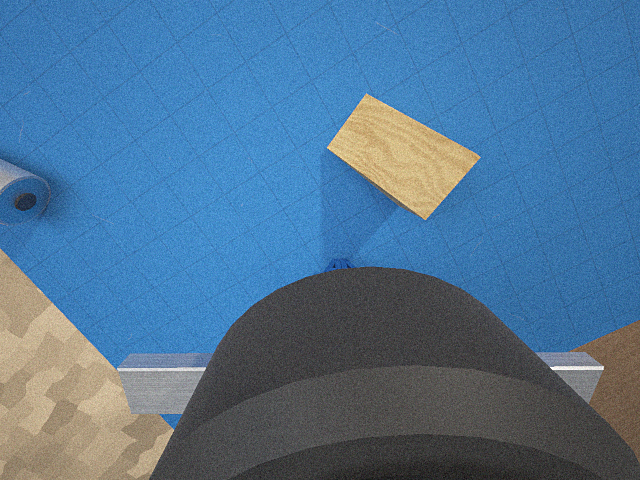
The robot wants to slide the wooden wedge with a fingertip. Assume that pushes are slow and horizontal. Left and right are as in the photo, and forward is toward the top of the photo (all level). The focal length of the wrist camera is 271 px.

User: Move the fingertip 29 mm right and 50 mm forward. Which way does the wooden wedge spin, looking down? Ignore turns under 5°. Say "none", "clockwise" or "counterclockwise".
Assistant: counterclockwise

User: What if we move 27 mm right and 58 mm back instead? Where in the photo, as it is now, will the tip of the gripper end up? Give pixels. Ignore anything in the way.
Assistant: [384, 361]

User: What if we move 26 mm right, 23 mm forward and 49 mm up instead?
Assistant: [431, 255]

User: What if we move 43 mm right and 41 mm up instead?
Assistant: [462, 307]
